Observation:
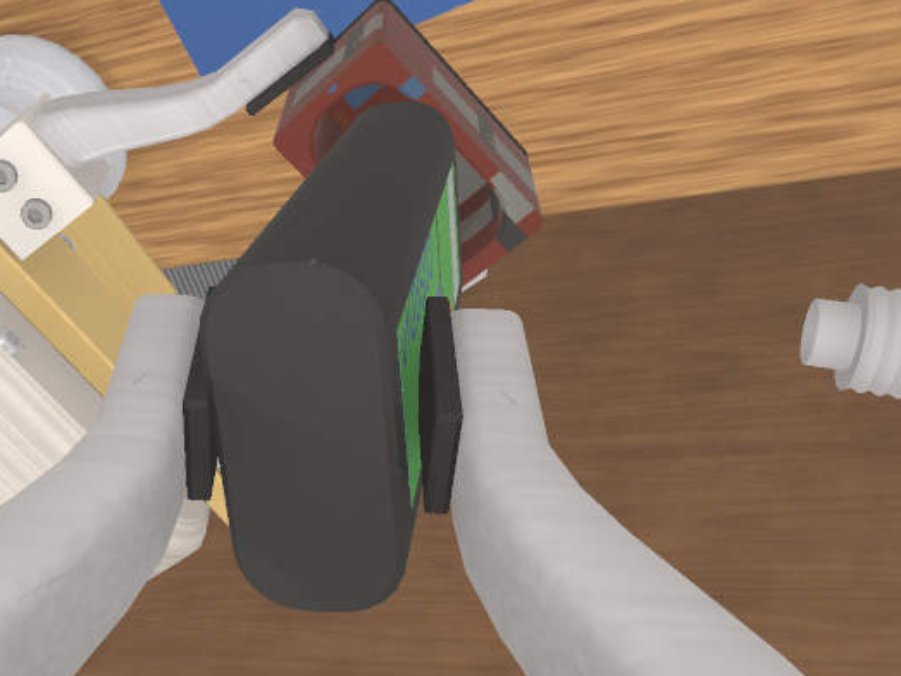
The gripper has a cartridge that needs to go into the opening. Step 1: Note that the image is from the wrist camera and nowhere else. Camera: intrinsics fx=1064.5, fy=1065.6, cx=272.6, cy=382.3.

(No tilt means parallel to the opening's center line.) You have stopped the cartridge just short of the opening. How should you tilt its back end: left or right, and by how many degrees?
Right, 6°
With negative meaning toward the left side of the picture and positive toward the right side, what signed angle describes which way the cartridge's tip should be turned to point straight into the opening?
-6°
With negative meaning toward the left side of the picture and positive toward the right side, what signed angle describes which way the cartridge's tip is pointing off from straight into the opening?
+6°
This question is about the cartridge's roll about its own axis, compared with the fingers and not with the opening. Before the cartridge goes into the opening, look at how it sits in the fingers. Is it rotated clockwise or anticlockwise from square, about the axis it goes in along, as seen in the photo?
It's rotated anticlockwise from square.
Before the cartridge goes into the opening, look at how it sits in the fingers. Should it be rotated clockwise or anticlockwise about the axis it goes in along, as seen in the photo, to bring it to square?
It should be rotated clockwise.
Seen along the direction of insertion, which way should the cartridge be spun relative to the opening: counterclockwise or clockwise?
It should be spun counterclockwise.
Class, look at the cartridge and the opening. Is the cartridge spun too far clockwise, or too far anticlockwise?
clockwise
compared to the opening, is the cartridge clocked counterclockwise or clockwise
clockwise
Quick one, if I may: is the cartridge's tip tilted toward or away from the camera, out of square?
Away
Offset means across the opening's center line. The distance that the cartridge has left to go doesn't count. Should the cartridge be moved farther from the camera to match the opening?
Yes
